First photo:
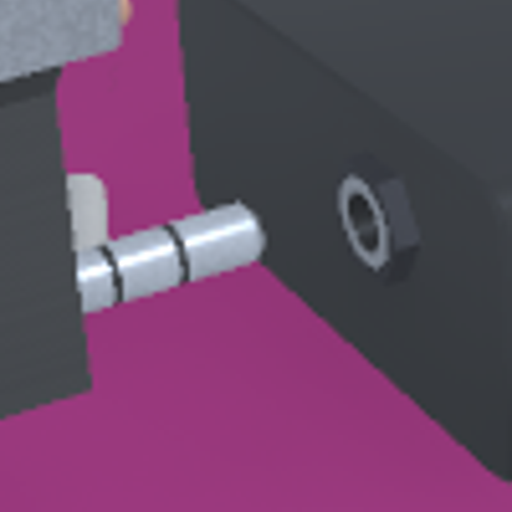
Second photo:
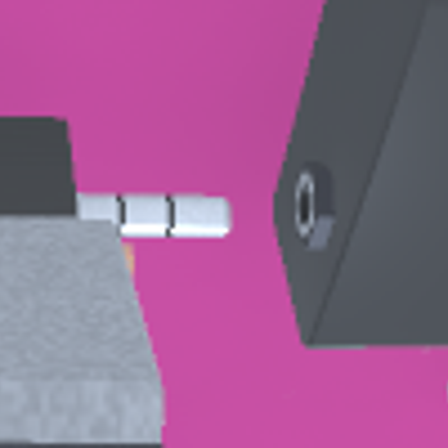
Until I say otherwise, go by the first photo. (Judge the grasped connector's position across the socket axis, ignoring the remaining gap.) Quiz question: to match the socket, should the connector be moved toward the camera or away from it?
Away from it
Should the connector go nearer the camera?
No
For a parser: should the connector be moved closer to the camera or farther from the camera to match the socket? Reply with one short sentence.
It should be moved farther from the camera.
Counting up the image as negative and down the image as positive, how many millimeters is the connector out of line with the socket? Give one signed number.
-2.6 mm
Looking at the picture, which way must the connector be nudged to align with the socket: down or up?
Down
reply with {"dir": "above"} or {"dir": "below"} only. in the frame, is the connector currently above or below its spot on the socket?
{"dir": "above"}
